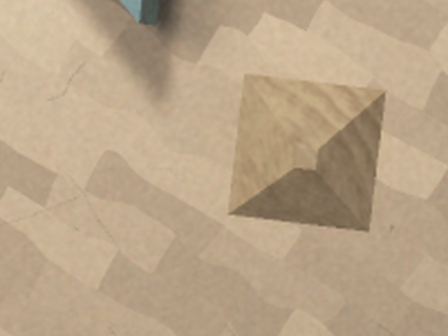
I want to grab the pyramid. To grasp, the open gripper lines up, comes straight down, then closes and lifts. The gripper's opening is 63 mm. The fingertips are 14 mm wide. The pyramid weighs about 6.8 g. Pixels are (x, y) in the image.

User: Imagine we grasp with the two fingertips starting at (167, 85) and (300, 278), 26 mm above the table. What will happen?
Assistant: The fingers miss it, and close on air.
